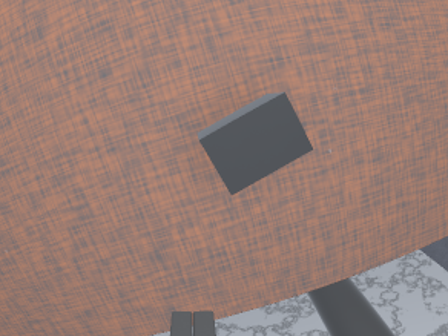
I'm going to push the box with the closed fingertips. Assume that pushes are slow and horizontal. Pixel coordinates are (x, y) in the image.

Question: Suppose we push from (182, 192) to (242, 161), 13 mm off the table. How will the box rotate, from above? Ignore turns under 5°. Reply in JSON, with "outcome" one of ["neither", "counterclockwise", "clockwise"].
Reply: {"outcome": "counterclockwise"}
